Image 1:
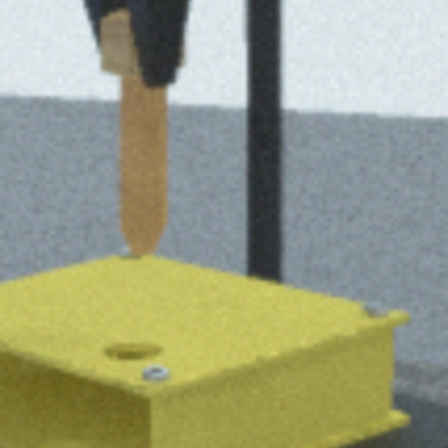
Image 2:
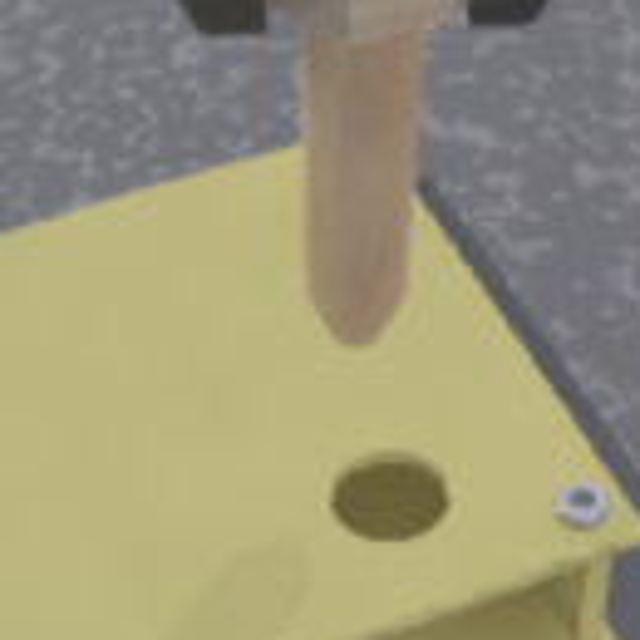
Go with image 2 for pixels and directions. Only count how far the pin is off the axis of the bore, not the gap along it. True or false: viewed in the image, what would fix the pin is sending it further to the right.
True

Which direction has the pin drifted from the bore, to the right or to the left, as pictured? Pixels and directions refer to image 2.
It has drifted to the left.

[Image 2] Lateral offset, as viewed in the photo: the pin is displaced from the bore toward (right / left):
Left

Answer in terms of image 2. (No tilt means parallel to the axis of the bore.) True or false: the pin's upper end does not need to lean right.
true

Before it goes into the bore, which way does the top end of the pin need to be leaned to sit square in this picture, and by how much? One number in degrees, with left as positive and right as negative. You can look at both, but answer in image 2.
3°

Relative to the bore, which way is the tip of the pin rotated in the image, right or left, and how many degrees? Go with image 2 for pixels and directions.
Left, 3 degrees

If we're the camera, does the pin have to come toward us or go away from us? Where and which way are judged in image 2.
toward us
